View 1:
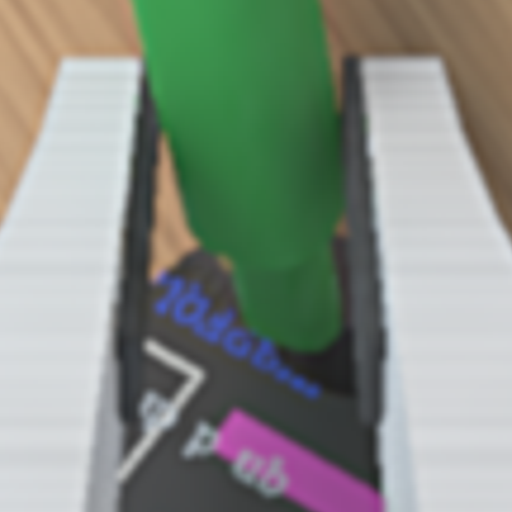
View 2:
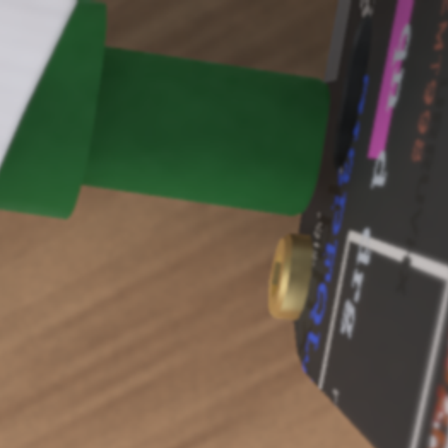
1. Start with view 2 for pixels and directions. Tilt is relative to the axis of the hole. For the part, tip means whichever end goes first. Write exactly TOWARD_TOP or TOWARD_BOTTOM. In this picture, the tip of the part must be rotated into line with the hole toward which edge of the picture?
TOWARD_TOP
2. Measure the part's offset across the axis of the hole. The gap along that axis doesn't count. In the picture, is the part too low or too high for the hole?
It's too low in the picture.
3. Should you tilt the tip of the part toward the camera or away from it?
toward
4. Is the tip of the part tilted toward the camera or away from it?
away
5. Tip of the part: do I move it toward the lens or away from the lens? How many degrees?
Toward the lens, 5°
